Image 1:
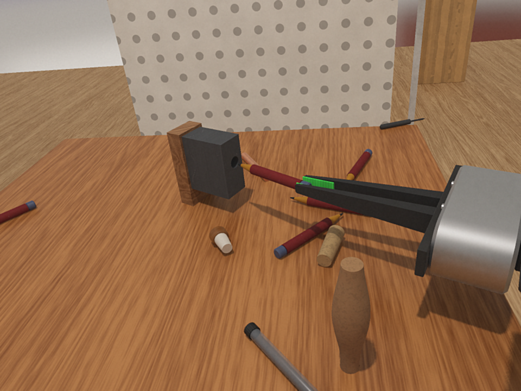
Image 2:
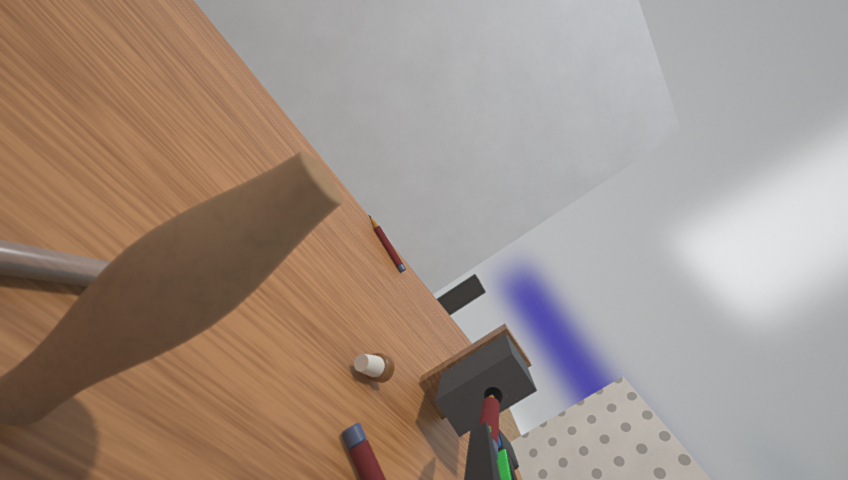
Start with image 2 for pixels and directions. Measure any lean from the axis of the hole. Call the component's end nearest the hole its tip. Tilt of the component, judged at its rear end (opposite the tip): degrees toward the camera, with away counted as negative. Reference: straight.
8°
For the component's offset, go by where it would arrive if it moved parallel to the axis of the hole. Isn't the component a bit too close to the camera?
Yes
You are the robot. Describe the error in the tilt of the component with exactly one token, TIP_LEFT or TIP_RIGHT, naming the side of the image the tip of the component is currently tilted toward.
TIP_RIGHT
